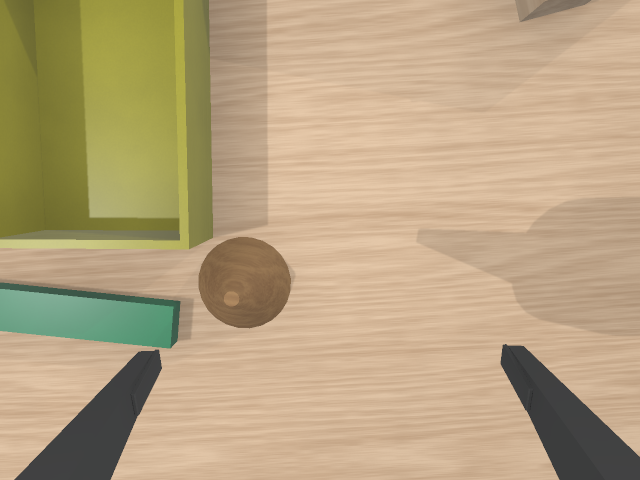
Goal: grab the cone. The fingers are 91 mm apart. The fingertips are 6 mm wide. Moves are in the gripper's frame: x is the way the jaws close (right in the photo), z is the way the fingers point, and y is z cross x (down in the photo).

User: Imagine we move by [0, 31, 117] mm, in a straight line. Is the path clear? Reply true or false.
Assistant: false

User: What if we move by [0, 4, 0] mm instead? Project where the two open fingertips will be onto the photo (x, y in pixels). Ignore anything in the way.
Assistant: [162, 369] and [499, 365]

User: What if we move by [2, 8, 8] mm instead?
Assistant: [178, 366] and [494, 362]

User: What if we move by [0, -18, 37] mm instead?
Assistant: [187, 246] and [470, 241]

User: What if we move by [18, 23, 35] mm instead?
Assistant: [251, 356] and [514, 352]

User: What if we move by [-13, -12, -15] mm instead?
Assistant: [80, 353] and [470, 348]

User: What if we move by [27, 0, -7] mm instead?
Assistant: [256, 373] and [616, 368]

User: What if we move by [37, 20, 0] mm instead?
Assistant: [301, 415] and [627, 411]
